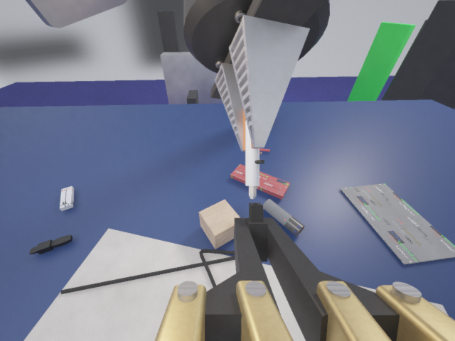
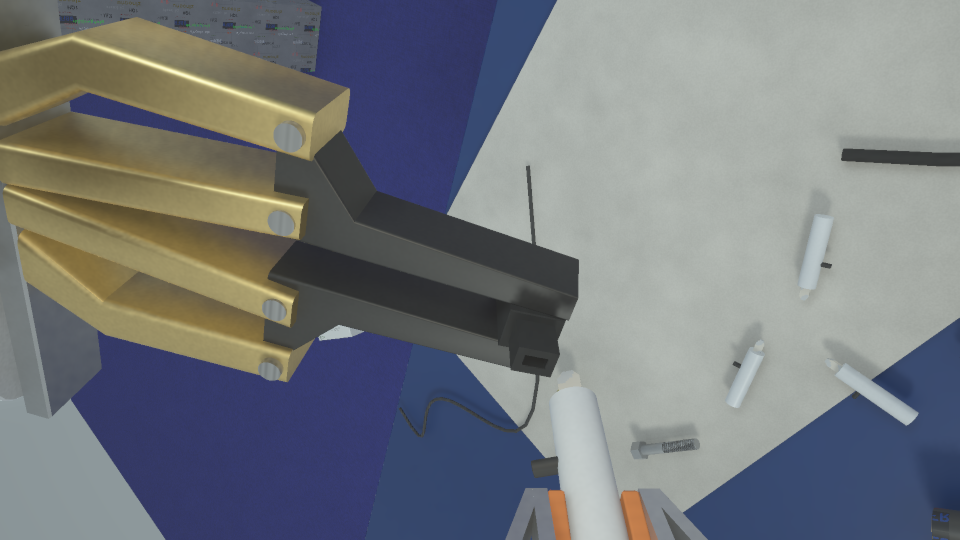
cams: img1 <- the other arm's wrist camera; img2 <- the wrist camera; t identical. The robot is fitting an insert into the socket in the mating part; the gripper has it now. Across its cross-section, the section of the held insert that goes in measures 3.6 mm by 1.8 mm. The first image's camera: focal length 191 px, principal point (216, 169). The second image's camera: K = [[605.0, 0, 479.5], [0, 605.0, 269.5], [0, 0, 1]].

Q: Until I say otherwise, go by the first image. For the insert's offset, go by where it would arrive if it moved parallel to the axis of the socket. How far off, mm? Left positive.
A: 1 mm

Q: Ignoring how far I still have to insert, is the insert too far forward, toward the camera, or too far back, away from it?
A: It's too far back.

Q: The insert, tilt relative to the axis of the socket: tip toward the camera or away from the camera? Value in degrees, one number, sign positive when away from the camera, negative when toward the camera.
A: 0

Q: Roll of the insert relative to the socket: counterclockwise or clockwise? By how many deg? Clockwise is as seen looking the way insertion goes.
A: Counterclockwise, 28 degrees

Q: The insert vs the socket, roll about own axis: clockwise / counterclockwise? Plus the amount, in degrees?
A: Counterclockwise, 28 degrees

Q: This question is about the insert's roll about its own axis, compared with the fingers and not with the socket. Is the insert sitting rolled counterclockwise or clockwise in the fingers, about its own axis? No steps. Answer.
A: Counterclockwise

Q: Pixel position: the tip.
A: (252, 198)

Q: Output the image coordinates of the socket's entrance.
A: (255, 203)

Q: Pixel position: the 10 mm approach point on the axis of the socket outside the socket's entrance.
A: (255, 182)

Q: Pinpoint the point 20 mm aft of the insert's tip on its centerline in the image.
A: (252, 157)

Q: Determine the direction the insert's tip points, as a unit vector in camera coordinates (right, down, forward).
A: [0.00, 1.00, -0.03]

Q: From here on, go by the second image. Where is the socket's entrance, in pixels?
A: (535, 362)

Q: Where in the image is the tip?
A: (567, 372)

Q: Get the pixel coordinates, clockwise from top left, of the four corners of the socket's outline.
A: (525, 355), (548, 359), (544, 369), (521, 365)

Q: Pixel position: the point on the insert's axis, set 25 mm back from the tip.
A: (591, 506)

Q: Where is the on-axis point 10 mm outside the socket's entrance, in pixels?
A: (540, 407)

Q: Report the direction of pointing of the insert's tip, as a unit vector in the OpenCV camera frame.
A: [0.00, -0.55, 0.84]

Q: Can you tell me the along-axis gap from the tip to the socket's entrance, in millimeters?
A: 2 mm

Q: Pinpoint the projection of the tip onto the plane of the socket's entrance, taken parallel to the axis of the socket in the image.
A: (566, 366)

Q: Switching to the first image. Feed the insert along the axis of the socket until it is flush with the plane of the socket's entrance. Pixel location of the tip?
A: (252, 202)

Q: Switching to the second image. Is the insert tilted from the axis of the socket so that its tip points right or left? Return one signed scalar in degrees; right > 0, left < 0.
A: 0
